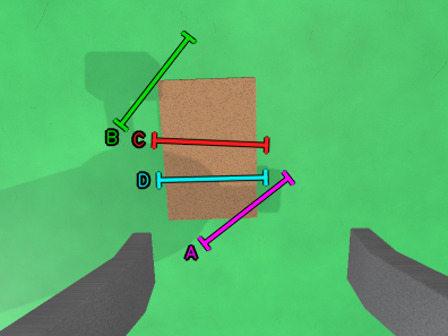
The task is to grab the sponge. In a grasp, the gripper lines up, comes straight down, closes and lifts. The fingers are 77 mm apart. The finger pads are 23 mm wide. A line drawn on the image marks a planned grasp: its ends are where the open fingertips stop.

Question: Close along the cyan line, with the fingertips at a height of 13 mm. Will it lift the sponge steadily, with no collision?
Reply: Yes.
